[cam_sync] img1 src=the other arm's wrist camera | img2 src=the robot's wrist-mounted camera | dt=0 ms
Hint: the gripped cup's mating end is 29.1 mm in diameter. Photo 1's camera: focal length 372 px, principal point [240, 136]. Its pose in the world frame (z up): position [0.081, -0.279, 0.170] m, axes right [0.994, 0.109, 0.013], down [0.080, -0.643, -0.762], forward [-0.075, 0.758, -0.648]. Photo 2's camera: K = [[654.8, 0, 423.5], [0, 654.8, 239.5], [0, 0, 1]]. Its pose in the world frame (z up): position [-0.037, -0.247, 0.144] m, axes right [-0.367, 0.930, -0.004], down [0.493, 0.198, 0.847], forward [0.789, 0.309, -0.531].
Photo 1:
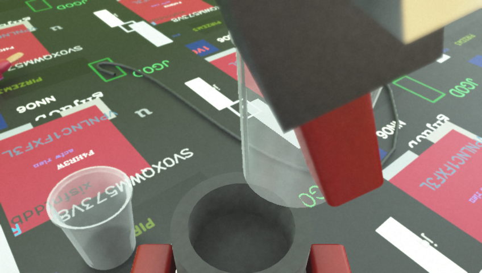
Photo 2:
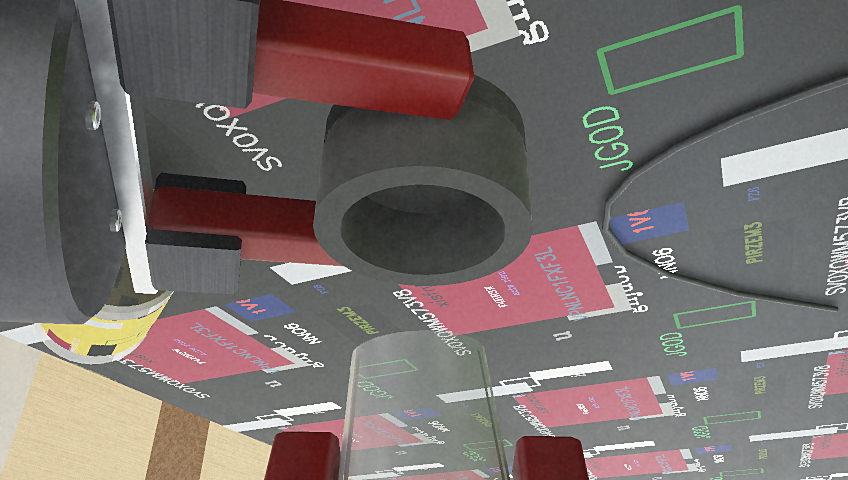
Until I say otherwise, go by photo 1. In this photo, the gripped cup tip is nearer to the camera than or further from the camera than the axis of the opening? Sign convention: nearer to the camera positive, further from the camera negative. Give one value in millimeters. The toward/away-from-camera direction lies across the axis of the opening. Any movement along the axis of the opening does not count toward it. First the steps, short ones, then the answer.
Photo 1: tip at [291, 171], opening at [241, 223]
Photo 2: tip at [418, 355], opening at [422, 234]
Let g be the gap along the axis, d the offset away from photo 1's camera, and s the offset to the right in photo 1
s ≈ 14.2 mm
In photo 1 it looks 15.7 mm out along the axis: 0.58 g + 0.81 d - 0.08 s = 15.7
In photo 2 it looks 26.5 mm out along the axis: 0.84 g + 0.2 d + 0.5 s = 26.5
Solving: g = 21.9 mm, d = 5.1 mm
Final answer: -5.1
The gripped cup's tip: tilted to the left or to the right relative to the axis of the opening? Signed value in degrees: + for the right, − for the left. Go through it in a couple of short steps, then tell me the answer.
Tip at [291, 171]
10 mm back along its center line: [295, 145]
If it were straight, that would be at [294, 147]
The difference has a component of 0.9 px to the right
At about 3.52 px/mm, that's 0.9 / 3.52 = 0.3 mm
Its tail end leans asin(0.3 / 10) = 2° that way, so its tip points to the left
Final answer: -2
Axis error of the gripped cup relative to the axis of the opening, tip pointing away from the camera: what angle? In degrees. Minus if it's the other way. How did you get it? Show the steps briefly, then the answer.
If it were straight, the gripped cup would be seen about 44° from end-on
It's seen about 49° from end-on
Its tail end leans 49 - 44 = 5° further from the camera, so its tip points nearer to the camera
Final answer: -5
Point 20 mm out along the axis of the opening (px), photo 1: [242, 183]
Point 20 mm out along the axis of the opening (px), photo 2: [420, 317]
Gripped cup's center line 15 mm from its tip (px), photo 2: [421, 423]
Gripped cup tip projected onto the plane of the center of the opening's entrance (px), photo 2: [420, 268]
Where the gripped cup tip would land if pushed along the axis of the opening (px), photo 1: [284, 215]
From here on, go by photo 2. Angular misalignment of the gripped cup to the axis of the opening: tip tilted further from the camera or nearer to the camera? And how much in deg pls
Nearer, 3°
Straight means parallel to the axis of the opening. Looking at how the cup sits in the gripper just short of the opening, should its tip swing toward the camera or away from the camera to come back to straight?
Its tip should swing 3° away from the camera.
